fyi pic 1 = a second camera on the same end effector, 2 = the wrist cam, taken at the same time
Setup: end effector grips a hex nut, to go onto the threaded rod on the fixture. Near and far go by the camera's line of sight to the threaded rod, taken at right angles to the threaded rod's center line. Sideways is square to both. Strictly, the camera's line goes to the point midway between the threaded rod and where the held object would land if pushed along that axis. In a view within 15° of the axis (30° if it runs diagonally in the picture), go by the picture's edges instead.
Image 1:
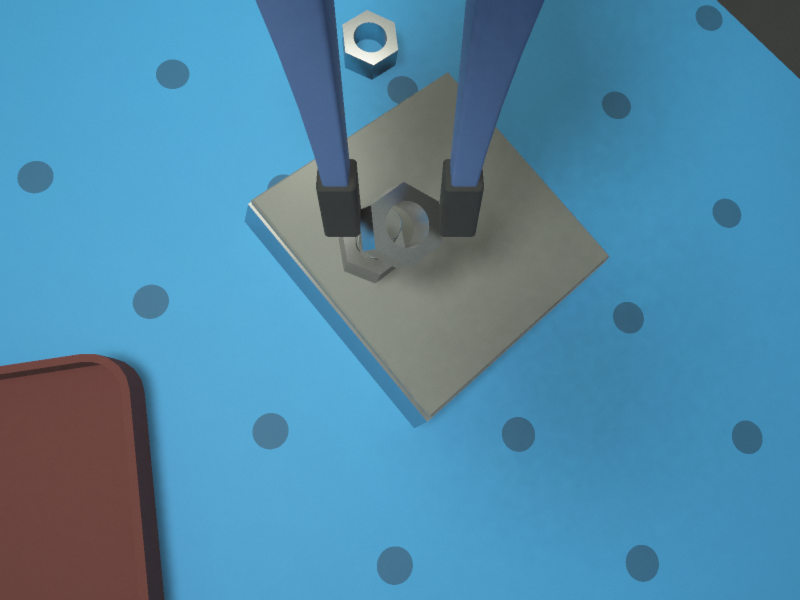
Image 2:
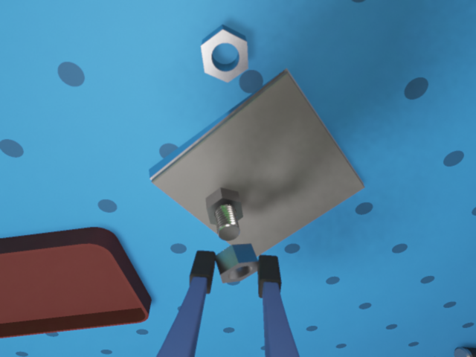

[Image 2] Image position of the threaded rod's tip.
(228, 233)
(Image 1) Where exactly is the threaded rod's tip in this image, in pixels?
(382, 222)
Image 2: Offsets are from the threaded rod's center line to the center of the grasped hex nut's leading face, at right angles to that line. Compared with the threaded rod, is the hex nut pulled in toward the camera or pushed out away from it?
Pushed out
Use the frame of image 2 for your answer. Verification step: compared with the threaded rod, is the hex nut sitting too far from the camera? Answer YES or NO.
YES
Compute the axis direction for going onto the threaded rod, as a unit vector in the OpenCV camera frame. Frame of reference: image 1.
[-0.20, 0.26, 0.95]
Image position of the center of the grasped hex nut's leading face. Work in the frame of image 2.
(233, 254)
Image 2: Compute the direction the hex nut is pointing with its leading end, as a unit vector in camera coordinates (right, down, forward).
[-0.32, -0.73, 0.61]
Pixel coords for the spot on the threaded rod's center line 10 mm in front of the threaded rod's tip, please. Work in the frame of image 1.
(389, 208)
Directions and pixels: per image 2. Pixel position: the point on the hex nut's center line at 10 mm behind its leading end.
(239, 272)
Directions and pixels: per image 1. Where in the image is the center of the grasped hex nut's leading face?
(393, 228)
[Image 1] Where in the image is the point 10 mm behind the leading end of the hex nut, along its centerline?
(407, 224)
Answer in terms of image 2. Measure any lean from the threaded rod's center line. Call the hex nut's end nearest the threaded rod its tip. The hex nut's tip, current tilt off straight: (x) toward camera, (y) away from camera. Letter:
x
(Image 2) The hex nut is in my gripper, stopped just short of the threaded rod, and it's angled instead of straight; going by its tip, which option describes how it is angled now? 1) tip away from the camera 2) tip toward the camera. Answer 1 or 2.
2
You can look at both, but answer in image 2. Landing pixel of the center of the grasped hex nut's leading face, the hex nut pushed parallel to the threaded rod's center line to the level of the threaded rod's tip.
(231, 241)
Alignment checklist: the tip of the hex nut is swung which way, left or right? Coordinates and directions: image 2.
left
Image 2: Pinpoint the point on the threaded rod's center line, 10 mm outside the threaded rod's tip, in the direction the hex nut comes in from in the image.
(231, 247)
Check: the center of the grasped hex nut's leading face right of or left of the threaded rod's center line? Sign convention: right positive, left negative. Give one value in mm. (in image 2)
0
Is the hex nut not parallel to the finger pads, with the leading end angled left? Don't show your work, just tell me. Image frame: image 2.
yes
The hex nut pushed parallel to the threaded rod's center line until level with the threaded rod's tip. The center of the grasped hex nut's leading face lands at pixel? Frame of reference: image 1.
(387, 240)
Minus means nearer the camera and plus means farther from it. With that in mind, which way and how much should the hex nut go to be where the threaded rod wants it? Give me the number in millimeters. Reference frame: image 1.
+5 mm
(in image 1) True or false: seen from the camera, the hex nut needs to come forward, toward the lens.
False
